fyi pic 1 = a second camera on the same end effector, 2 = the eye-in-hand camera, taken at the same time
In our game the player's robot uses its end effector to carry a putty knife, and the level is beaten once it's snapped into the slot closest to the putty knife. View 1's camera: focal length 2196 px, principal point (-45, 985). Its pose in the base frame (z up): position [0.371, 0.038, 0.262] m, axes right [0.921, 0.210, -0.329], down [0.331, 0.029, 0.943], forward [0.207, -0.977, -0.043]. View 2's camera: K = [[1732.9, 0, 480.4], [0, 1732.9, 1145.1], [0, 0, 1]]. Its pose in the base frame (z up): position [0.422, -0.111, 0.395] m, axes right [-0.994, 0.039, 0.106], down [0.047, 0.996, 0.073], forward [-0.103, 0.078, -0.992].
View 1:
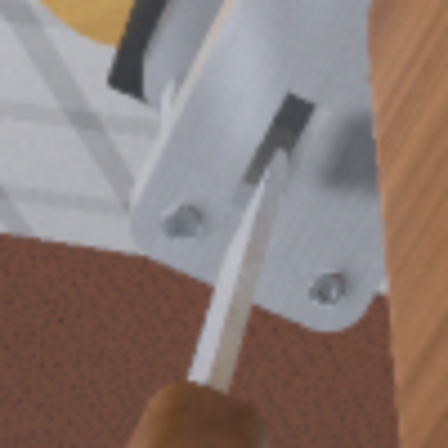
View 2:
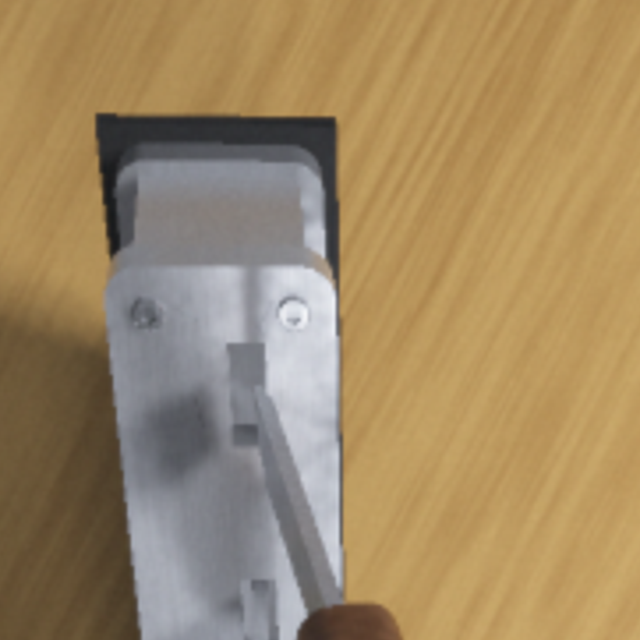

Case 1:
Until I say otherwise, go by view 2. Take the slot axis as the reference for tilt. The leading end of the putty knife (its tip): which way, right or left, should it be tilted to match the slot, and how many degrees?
Right, 7°
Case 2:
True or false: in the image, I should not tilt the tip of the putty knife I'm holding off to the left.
True
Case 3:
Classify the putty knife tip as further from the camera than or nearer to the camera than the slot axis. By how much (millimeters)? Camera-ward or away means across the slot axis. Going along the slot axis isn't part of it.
Nearer, 0.4 mm
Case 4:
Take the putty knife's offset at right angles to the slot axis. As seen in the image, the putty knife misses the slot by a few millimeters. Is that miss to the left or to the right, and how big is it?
To the right, 1.5 mm
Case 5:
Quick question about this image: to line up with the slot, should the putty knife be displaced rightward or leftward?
It should be displaced leftward.
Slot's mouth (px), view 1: (278, 158)
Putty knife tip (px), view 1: (265, 183)
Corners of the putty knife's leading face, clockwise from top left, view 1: (277, 147), (285, 151), (253, 218), (244, 214)
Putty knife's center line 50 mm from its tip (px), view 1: (201, 402)
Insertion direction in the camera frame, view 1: [0.10, -0.71, 0.70]
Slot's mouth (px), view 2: (248, 396)
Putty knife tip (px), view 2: (260, 415)
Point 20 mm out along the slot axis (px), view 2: (250, 466)
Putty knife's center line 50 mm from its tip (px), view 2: (325, 612)
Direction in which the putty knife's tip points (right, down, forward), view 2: [-0.23, -0.72, 0.66]
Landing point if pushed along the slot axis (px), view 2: (259, 393)
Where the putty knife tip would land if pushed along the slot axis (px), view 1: (264, 156)
